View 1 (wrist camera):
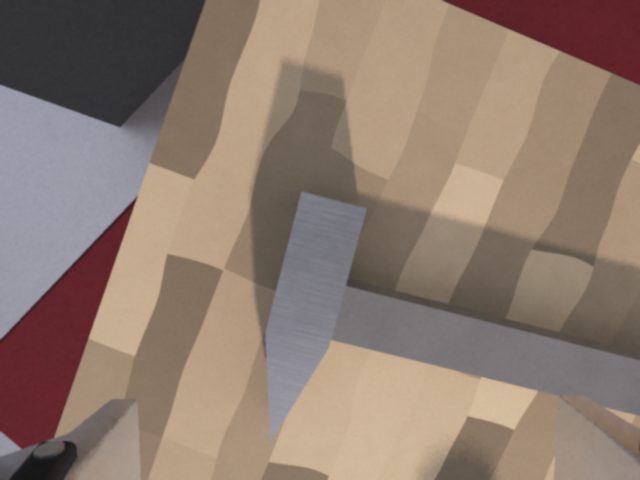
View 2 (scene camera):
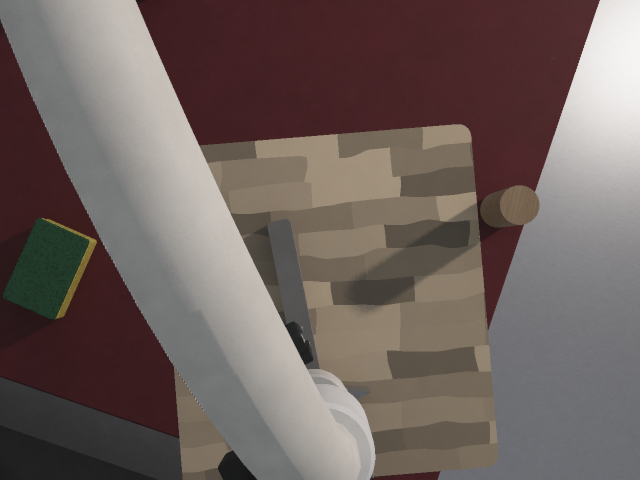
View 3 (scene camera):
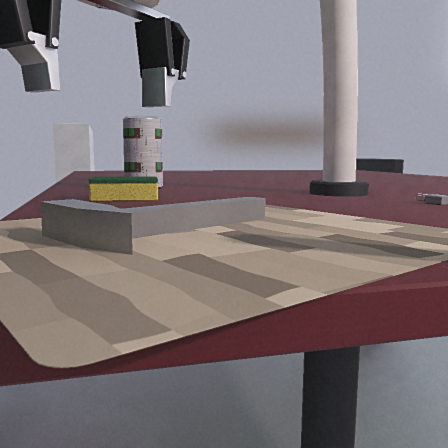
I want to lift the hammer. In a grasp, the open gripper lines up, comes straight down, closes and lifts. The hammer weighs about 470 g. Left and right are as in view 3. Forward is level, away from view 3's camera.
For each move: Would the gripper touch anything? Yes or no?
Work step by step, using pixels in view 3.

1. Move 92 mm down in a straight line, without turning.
Path of the gripper's tip: (107, 99) to (111, 232)
Height above the table: 98 mm to 7 mm
After 80 mm, a finger hits the hammer at (166, 208).
Answer: Yes
